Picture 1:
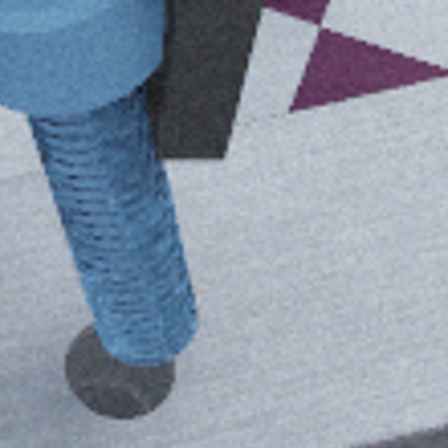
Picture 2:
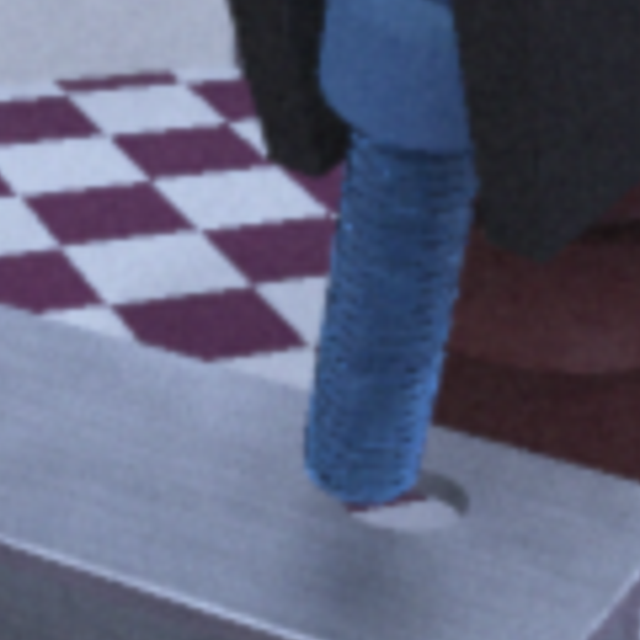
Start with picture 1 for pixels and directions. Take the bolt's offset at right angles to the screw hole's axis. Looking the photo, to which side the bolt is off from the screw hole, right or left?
Right
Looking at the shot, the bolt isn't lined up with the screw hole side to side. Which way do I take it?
Left
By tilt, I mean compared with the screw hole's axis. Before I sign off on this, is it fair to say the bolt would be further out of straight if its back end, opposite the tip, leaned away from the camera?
Yes
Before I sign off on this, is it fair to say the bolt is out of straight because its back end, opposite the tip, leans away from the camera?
Yes
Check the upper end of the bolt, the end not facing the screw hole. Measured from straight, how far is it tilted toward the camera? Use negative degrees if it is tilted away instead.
-5°
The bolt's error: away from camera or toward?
Away from the camera.
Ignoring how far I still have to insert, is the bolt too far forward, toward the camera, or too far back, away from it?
It's too far back.
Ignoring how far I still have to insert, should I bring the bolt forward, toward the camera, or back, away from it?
I should bring it forward.
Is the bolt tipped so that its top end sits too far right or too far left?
left
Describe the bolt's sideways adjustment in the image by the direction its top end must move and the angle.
Right, 18°
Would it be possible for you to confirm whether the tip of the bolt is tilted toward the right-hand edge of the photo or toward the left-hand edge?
It is tilted toward the right-hand edge.
